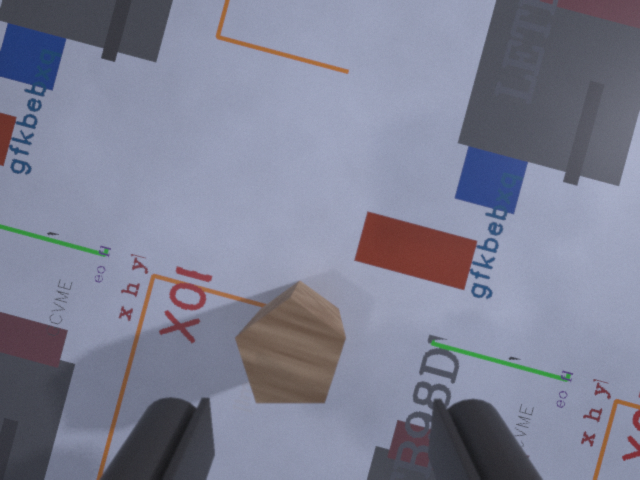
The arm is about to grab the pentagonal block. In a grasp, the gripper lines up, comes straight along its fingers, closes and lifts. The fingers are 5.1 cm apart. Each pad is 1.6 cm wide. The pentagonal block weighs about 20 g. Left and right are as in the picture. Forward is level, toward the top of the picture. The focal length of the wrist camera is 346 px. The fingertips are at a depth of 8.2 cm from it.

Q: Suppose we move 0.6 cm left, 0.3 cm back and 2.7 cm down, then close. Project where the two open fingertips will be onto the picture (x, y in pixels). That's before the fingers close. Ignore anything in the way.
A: (220, 388) and (383, 388)

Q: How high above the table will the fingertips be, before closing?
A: 4.0 cm

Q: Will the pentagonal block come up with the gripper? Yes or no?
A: Yes
